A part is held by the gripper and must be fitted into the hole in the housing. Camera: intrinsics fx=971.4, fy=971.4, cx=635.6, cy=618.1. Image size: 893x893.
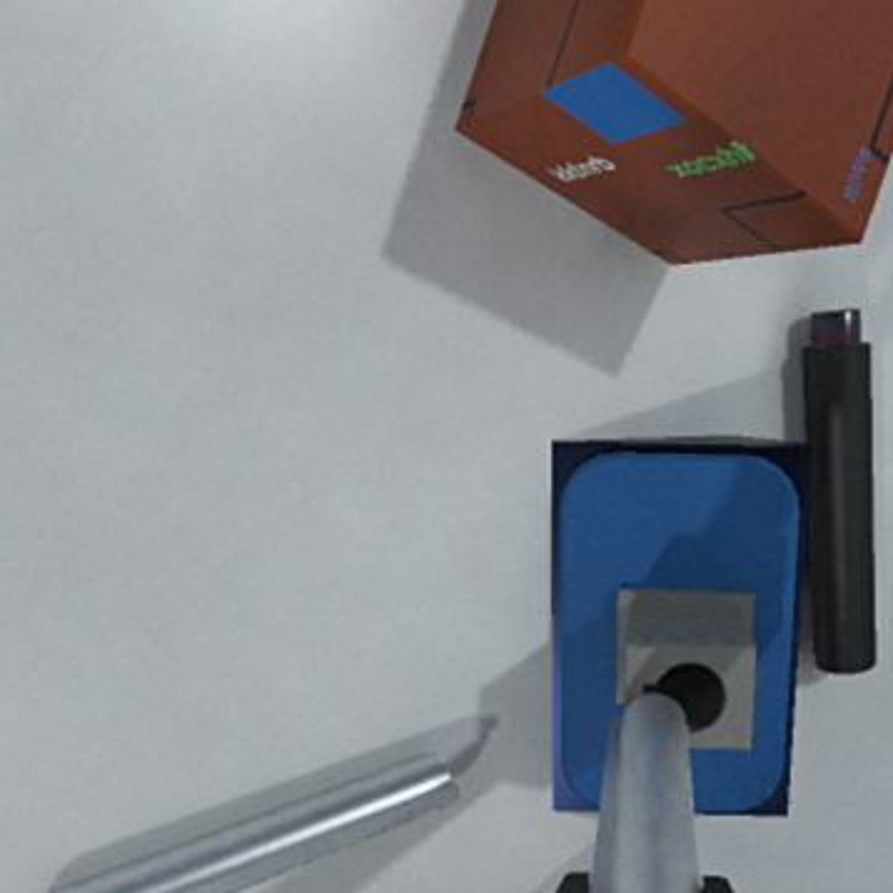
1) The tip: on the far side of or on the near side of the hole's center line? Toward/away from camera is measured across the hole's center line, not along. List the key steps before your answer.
Tip at [653, 723], hole at [689, 698]
Gap along the axis ≈ 1.7 mm
Pushed straight in, it lands at [653, 719]
Its miss has a component of 19.3 px to the far side
Scale that way ≈ 6.57 px/mm
Offset = 19.3 / 6.57 = 2.9 mm
=> Far side

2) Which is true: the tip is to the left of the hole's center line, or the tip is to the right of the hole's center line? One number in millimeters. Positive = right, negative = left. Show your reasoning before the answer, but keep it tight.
Tip at [653, 723], hole at [689, 698]
Gap along the axis ≈ 1.7 mm
Pushed straight in, it lands at [653, 719]
Its miss has a component of 36.2 px left
Scale that way ≈ 6.97 px/mm
Offset = 36.2 / 6.97 = 5.2 mm
=> -5.2

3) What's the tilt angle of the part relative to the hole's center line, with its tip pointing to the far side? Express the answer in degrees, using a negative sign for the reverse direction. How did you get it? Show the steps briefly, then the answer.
Tip at [653, 723]
30 mm back along its center line: [653, 819]
If it were straight, that would be at [653, 819]
The difference has a component of 0.0 px to the near side
At about 8.14 px/mm, that's 0.0 / 8.14 = 0.0 mm
Its tail end leans asin(0.0 / 30) = 0° that way
=> 0

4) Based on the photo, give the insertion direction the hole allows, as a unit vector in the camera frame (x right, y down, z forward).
[0.02, -0.25, 0.97]
